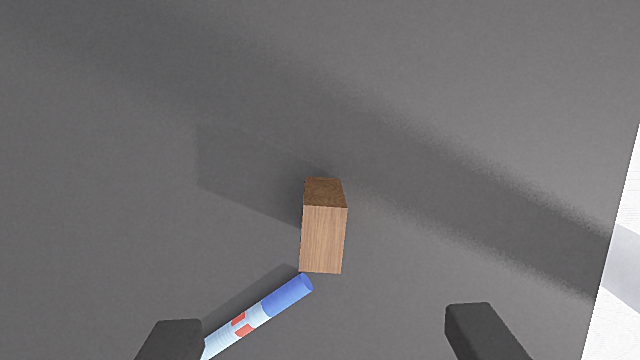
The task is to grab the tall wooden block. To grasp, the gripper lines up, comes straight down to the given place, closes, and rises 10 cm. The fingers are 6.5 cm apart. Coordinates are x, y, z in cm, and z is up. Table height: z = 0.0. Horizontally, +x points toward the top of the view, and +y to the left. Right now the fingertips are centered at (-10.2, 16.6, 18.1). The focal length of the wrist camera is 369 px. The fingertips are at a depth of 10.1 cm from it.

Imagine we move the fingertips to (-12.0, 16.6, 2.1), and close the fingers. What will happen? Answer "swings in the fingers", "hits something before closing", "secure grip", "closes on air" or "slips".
secure grip

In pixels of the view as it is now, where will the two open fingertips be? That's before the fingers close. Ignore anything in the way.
(271, 198) and (363, 193)
